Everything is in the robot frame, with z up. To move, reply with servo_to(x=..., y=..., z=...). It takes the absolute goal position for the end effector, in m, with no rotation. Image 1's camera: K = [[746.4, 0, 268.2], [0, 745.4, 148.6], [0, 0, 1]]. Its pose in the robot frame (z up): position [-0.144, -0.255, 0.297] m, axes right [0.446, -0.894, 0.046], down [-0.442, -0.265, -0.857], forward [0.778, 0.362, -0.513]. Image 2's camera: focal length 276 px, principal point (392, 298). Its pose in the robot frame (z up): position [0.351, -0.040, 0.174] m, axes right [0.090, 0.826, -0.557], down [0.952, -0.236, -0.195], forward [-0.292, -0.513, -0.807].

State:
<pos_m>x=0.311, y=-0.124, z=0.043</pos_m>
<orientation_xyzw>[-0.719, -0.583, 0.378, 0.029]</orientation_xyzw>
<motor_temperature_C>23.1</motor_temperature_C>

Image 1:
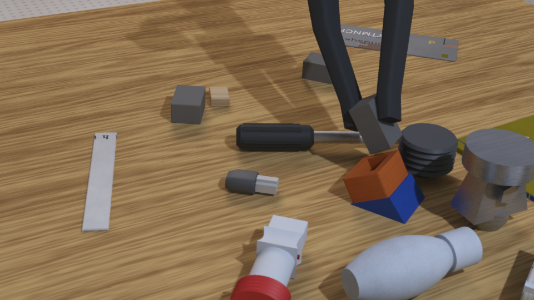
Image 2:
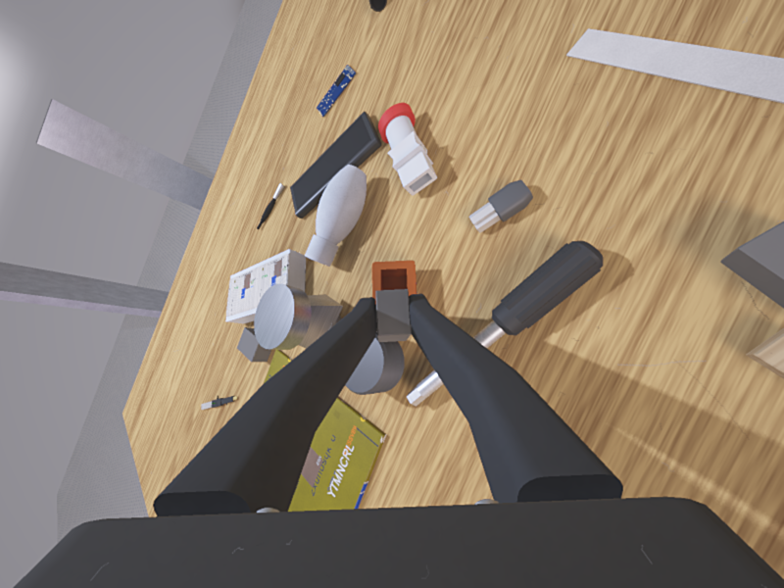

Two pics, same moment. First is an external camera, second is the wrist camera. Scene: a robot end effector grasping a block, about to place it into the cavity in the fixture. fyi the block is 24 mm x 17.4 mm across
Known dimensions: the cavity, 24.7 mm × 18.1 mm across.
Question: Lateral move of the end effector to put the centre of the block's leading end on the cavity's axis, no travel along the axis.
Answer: servo_to(x=0.286, y=-0.120, z=0.042)
